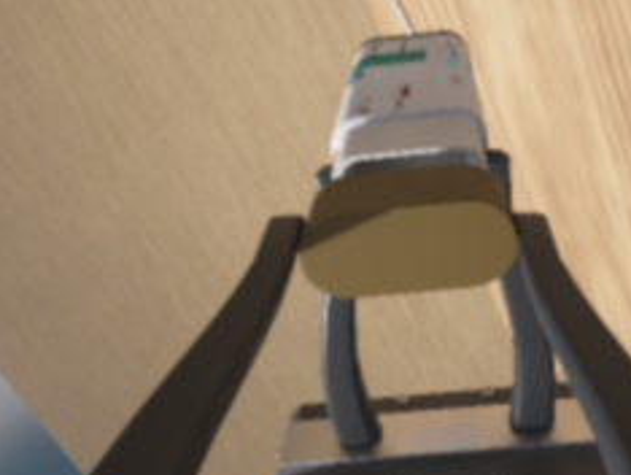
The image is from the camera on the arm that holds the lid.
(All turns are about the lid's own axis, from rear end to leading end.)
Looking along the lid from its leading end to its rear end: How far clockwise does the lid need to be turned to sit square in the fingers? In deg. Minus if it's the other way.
-5
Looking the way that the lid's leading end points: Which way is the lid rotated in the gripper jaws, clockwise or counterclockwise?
counterclockwise
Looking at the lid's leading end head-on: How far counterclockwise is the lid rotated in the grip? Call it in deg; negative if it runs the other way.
-5
